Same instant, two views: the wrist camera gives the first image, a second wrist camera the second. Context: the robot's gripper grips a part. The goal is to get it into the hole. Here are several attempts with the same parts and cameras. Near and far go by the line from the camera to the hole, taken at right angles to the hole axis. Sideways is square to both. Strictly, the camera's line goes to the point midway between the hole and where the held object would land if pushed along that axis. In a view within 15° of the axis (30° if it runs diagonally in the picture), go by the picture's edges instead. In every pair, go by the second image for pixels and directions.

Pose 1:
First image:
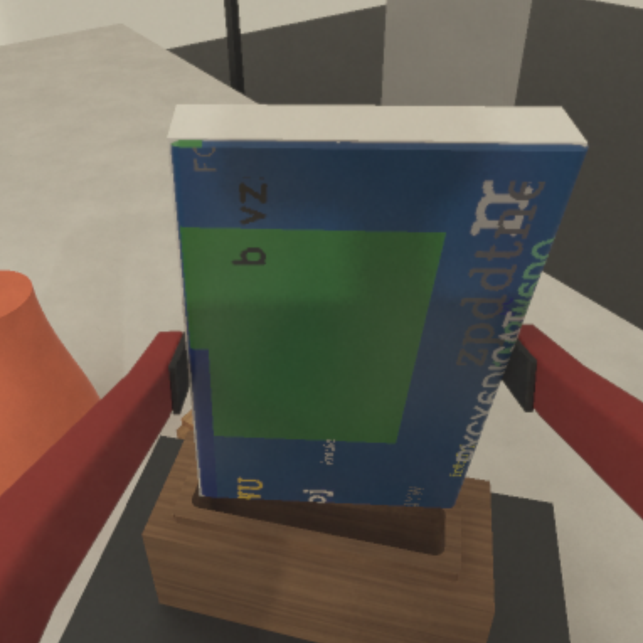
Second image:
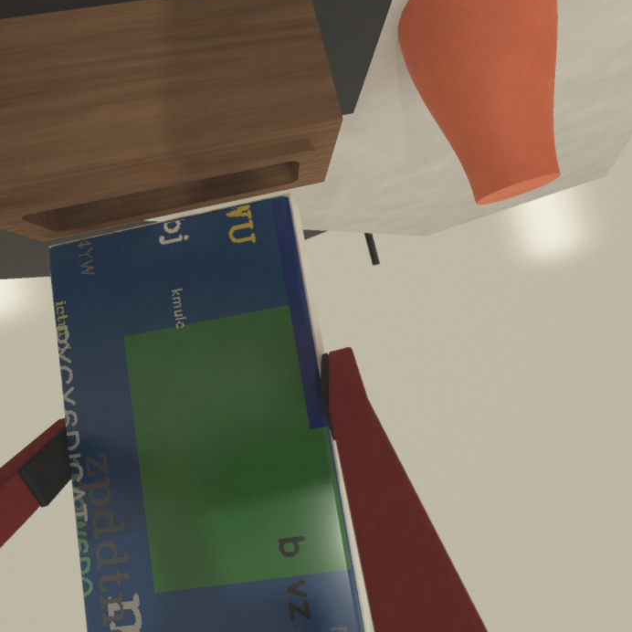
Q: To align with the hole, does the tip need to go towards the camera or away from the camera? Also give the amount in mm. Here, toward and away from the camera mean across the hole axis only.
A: towards, 5 mm
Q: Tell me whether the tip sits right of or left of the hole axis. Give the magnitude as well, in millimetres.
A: left, 2 mm
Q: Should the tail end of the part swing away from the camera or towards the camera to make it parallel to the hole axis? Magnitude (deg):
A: away, 3.8 degrees
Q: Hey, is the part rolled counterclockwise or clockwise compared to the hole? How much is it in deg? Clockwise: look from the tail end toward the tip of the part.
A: counterclockwise, 12.4 degrees
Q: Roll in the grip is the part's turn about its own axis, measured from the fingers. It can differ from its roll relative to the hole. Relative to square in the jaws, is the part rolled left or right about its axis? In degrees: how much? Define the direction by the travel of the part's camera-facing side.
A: right, 0.2 degrees
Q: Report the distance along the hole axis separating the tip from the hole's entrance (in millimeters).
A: 8 mm

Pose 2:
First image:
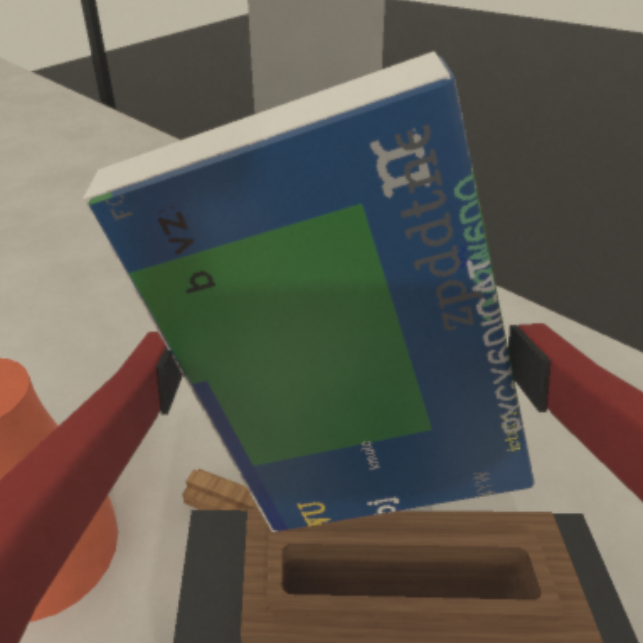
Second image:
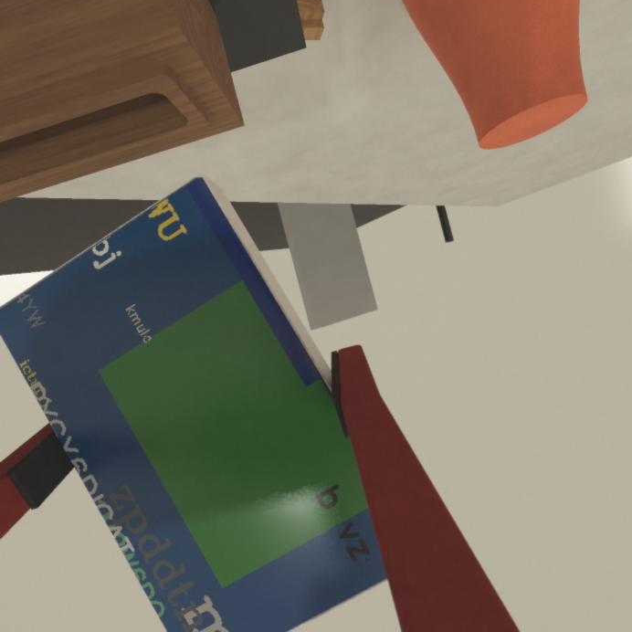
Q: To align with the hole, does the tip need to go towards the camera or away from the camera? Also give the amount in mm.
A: towards, 3 mm
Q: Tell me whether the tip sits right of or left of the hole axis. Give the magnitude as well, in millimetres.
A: right, 8 mm
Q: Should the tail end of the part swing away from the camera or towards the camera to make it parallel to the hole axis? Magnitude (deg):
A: away, 10.4 degrees
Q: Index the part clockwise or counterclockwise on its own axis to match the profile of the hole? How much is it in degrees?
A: 0.0 degrees
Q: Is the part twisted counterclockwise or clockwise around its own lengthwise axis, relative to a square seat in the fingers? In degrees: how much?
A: counterclockwise, 0.1 degrees
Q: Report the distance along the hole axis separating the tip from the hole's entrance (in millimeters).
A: 32 mm

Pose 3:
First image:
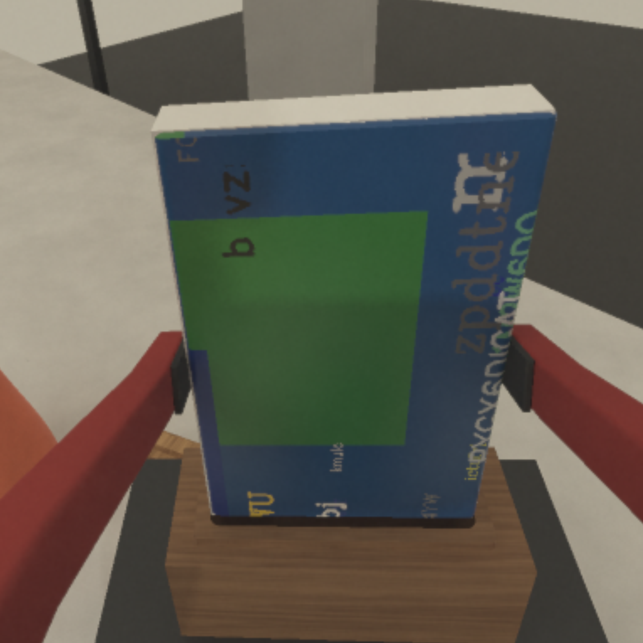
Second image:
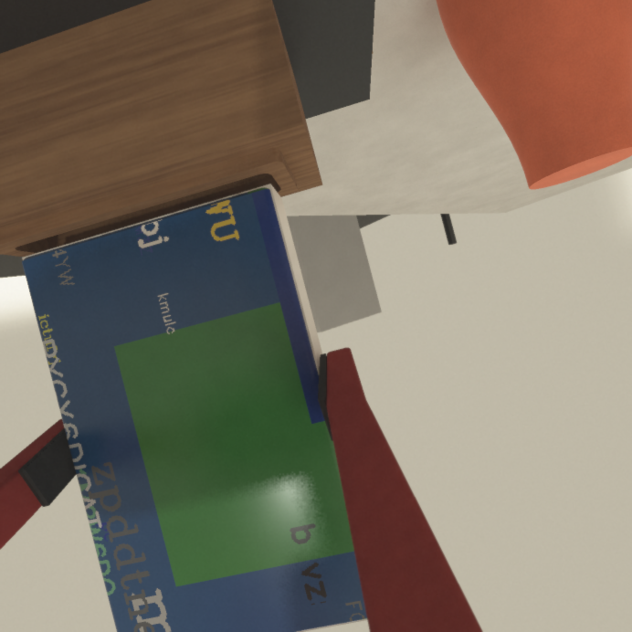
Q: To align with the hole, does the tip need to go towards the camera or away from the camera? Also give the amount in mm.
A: 0 mm
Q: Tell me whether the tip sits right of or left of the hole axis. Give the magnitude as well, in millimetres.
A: 0 mm
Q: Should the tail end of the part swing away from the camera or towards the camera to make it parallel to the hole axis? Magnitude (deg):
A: 0.0 degrees
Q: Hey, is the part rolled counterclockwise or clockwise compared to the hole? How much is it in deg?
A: 0.0 degrees
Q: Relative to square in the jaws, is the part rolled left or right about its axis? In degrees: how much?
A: 0.0 degrees
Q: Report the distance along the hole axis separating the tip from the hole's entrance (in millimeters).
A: 3 mm

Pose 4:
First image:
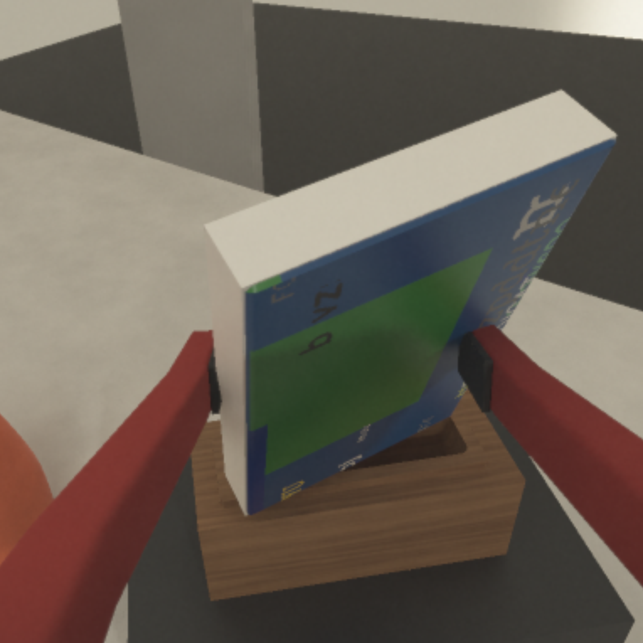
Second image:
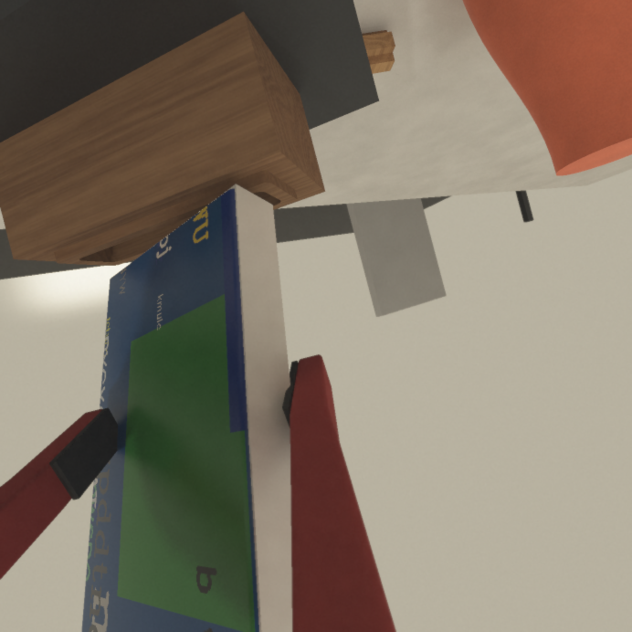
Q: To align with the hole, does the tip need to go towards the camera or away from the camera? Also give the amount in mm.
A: away, 4 mm
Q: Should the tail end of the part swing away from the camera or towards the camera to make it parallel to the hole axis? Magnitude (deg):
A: away, 16.5 degrees
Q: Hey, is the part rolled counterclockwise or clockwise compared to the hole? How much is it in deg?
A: counterclockwise, 17.7 degrees
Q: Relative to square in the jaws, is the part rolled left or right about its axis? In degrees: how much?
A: left, 27.7 degrees
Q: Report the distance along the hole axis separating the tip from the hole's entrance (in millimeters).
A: 7 mm

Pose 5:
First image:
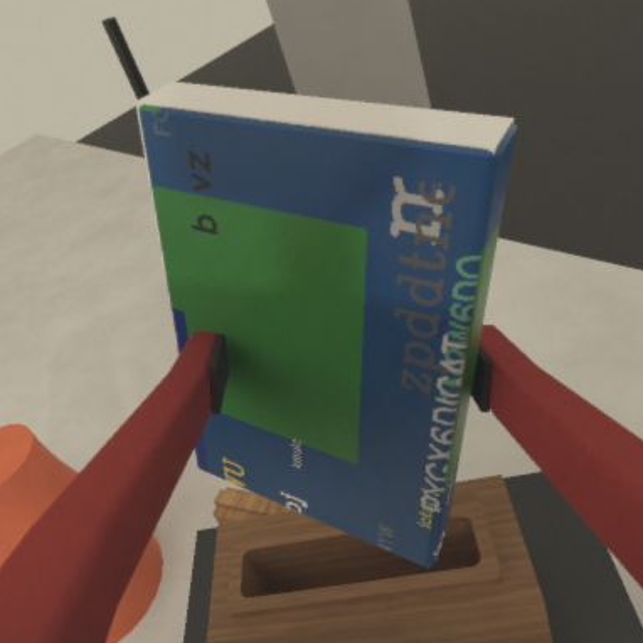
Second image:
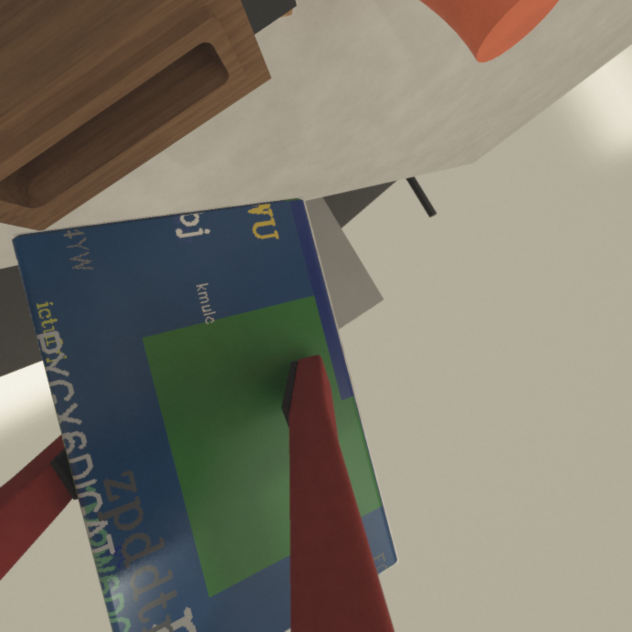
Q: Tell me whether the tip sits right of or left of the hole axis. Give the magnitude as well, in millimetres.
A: right, 4 mm
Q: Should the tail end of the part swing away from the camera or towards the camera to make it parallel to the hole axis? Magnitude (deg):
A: towards, 5.6 degrees
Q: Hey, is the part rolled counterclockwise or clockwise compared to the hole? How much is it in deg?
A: clockwise, 26.8 degrees
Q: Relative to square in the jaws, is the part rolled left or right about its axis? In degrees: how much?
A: right, 26.8 degrees
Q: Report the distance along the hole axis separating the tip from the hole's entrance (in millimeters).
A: 34 mm
